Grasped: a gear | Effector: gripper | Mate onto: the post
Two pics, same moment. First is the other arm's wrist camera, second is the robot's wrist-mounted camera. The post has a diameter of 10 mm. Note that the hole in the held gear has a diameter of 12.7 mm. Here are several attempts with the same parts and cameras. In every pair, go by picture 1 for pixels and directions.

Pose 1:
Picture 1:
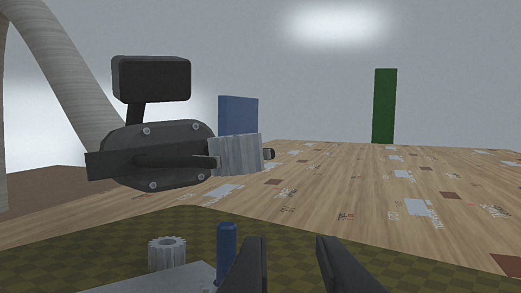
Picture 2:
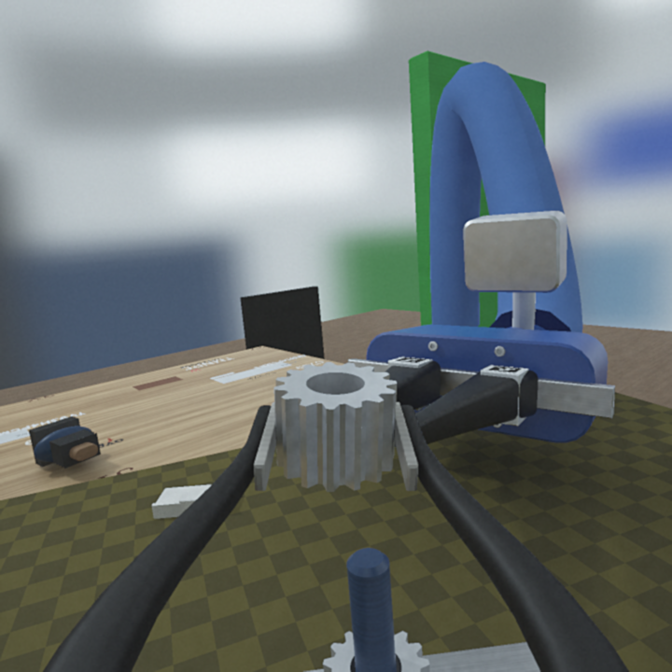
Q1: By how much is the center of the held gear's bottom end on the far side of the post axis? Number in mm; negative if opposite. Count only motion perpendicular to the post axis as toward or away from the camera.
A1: +2
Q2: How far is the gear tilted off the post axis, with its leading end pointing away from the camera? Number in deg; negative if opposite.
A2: -2.6

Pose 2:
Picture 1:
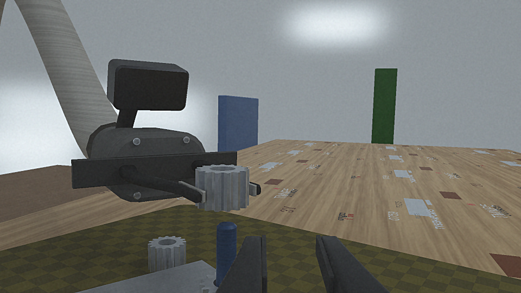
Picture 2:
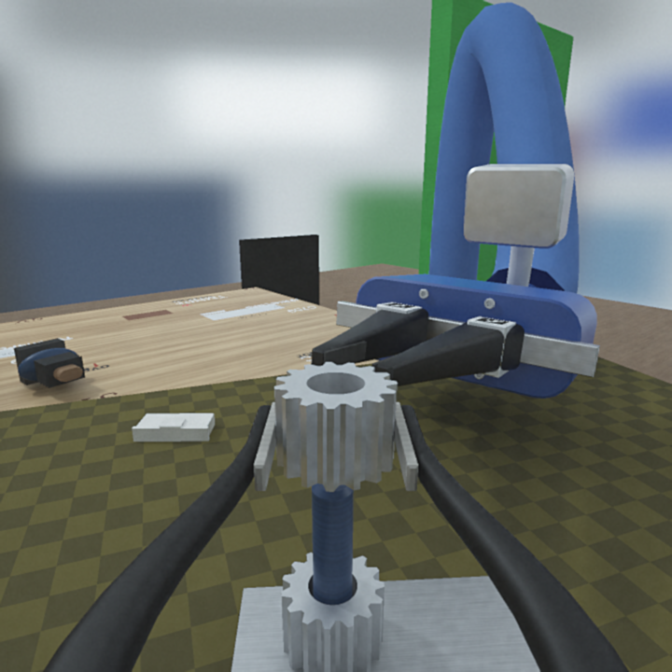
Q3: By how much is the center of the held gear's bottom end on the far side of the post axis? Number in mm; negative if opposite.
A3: +3
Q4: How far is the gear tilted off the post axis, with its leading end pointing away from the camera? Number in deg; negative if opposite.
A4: +0.3

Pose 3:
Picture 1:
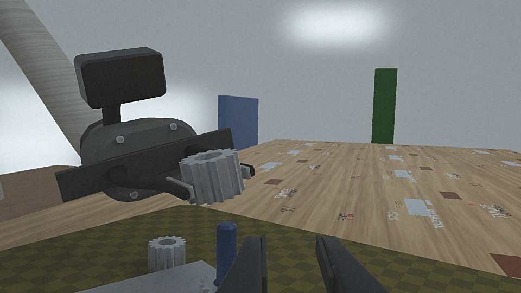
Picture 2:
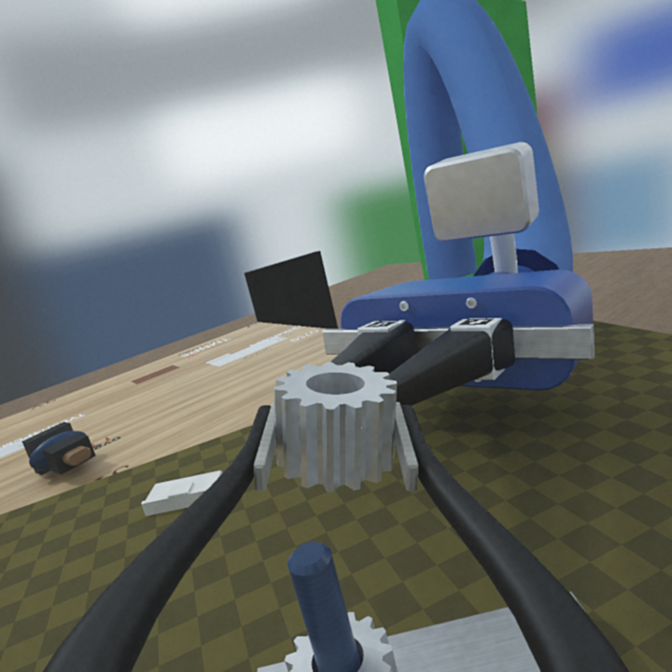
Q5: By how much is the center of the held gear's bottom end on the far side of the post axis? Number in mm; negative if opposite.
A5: -12
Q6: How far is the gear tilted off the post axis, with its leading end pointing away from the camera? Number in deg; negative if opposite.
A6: +4.9
